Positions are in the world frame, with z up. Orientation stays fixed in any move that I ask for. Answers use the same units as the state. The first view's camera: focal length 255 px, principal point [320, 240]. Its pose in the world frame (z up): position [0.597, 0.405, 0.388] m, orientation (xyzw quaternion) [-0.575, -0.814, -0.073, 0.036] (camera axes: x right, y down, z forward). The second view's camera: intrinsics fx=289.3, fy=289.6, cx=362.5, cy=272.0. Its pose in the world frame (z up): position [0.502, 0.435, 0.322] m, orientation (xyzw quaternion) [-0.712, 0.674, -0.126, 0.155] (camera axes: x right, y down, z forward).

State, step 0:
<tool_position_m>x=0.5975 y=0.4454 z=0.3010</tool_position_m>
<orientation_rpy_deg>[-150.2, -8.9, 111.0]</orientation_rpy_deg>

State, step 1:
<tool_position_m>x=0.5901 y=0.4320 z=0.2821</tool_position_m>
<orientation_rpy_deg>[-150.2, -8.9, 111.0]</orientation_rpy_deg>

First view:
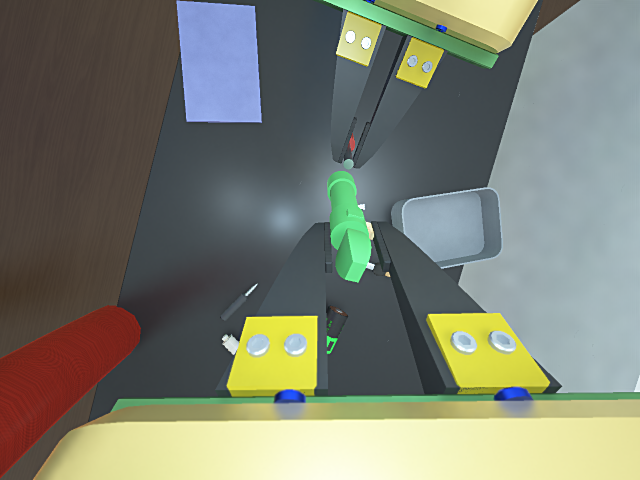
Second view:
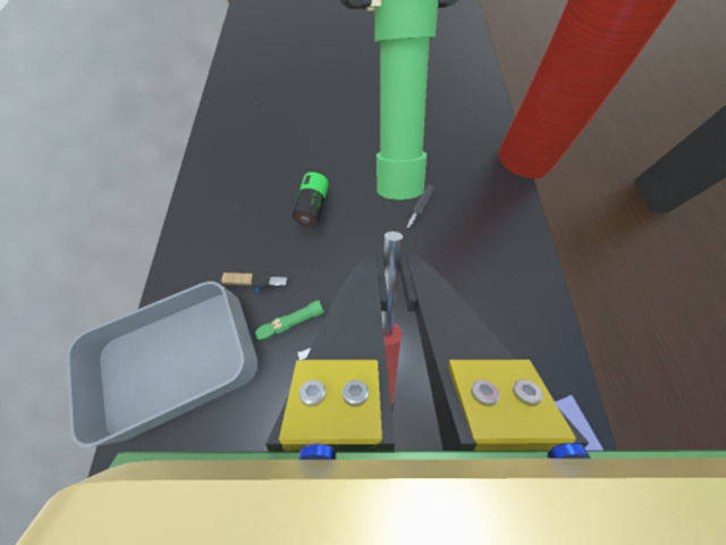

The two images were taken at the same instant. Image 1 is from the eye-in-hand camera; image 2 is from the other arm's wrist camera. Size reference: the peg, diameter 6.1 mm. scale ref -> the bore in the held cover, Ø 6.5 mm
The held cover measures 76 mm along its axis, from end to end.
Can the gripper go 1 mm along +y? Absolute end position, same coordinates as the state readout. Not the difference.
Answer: x=0.5901 y=0.4330 z=0.2821
